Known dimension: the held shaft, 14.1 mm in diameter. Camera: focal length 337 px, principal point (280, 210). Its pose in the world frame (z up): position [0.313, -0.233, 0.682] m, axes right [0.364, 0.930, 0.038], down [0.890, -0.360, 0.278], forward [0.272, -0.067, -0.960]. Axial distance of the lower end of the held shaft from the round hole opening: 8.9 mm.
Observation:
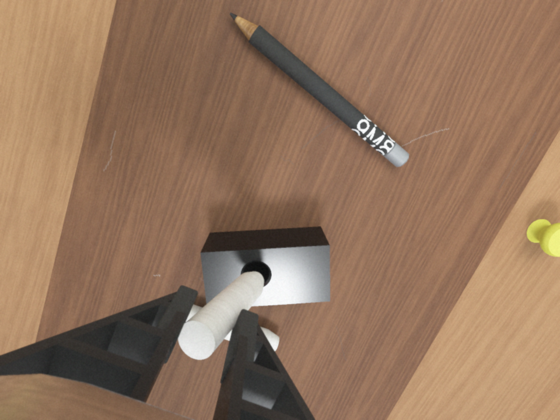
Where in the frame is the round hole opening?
(256, 274)
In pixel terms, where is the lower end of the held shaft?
(255, 280)
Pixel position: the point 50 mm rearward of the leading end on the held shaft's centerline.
(211, 324)
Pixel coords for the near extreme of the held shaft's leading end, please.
(256, 271)
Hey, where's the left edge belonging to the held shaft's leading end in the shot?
(246, 278)
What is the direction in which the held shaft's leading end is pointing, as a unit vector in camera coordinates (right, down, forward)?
[0.26, -0.14, 0.96]
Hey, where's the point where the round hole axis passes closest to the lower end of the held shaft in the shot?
(255, 282)
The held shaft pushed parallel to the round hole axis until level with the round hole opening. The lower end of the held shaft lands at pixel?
(255, 272)
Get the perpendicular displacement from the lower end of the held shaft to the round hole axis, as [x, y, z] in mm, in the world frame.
[1.5, -0.4, 0.0]
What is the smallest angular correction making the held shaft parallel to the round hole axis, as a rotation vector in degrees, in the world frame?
[-13, 14, 0]
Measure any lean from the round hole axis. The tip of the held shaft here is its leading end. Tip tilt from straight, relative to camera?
7° away from the camera.
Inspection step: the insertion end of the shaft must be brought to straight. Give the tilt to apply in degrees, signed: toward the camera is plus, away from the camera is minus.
7°
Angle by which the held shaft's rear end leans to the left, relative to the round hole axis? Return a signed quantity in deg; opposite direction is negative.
18
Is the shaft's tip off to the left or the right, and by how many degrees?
The right, 18°
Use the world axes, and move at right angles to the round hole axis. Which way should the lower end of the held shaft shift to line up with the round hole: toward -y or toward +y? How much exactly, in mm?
-y, 0.4 mm
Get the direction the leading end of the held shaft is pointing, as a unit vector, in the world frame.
[0.23, 0.23, -0.95]
